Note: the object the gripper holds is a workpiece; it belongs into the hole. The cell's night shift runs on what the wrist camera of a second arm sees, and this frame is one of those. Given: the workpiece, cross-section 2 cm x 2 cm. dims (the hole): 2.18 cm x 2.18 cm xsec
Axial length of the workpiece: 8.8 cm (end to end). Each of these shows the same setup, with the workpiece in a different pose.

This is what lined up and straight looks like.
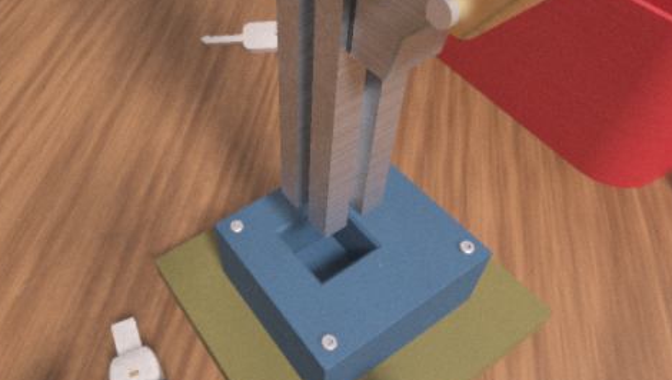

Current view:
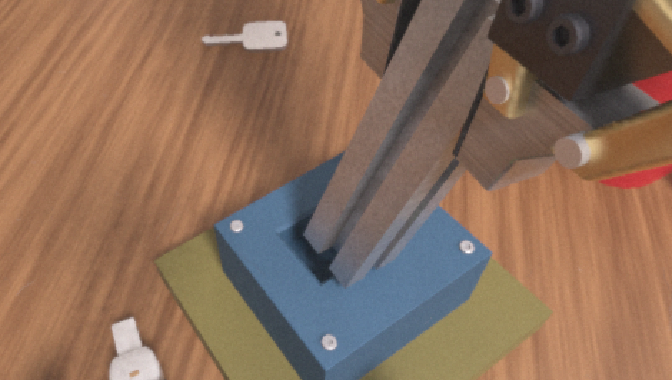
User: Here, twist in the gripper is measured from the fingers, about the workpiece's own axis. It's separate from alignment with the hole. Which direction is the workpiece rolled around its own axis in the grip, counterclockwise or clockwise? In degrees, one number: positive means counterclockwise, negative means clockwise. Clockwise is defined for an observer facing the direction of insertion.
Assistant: 12
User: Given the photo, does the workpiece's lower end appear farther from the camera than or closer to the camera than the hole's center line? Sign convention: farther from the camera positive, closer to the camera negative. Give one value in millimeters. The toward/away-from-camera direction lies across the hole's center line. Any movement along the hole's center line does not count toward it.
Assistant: -5.3
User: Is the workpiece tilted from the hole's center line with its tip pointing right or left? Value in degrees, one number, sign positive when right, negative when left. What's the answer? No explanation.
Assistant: -14
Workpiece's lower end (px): [348, 247]
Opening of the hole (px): [327, 238]

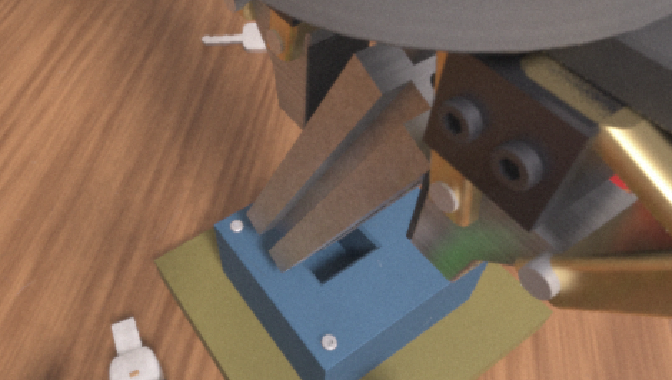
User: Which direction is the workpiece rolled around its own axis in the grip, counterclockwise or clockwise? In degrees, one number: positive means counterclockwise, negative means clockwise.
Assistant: 0
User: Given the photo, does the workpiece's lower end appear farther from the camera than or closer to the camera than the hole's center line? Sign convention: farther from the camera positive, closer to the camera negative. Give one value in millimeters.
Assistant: -4.4
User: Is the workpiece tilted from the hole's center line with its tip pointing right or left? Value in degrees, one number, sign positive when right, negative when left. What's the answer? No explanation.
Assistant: -16
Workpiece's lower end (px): [292, 227]
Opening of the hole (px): [327, 238]

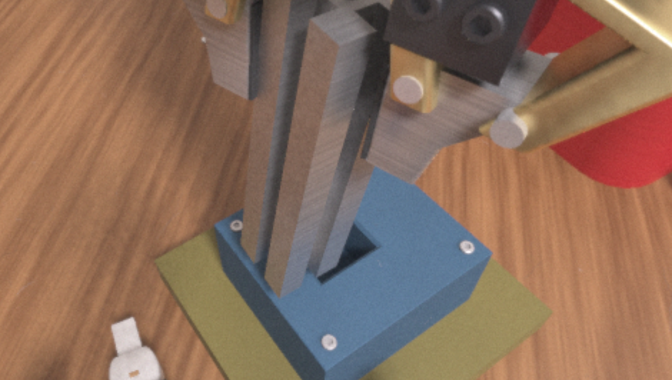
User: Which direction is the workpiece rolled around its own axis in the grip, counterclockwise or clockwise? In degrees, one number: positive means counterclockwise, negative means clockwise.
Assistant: -19
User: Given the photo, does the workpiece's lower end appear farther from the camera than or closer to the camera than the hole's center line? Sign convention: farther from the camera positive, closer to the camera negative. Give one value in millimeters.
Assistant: -12.3
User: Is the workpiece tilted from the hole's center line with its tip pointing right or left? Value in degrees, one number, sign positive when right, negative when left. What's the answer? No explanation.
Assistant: -7
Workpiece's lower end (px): [288, 255]
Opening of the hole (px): [327, 238]

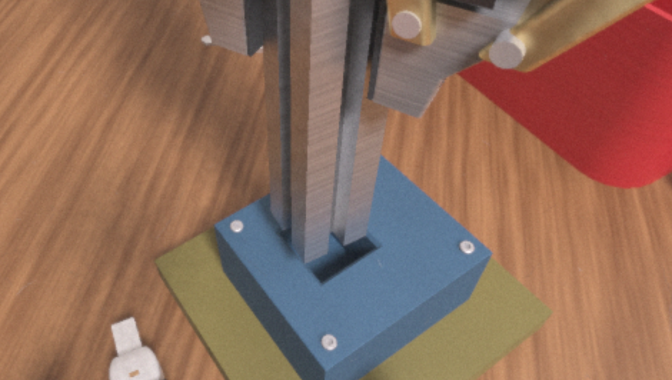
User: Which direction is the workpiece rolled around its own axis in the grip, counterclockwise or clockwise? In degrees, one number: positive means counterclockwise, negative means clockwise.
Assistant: -31
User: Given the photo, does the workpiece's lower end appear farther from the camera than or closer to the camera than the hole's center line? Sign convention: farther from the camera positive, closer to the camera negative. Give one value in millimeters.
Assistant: -3.9
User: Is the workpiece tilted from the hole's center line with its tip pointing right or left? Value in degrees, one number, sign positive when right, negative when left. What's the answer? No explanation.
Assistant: 0
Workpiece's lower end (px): [317, 223]
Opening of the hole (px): [327, 238]

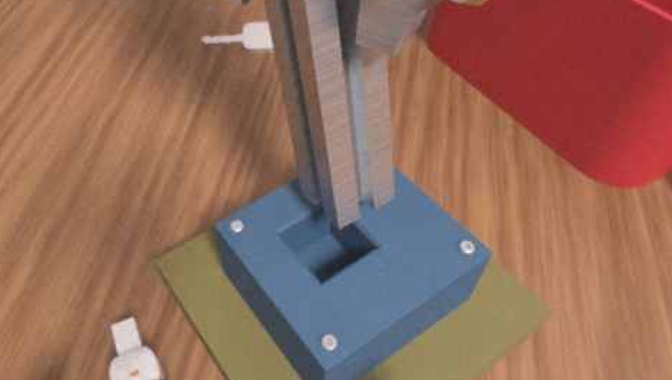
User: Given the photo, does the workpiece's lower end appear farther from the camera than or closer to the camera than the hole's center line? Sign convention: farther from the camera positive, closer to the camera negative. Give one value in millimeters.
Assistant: 8.6
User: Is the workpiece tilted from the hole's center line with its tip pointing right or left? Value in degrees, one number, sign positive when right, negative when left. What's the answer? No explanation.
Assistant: 10
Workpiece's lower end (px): [347, 195]
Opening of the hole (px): [327, 238]
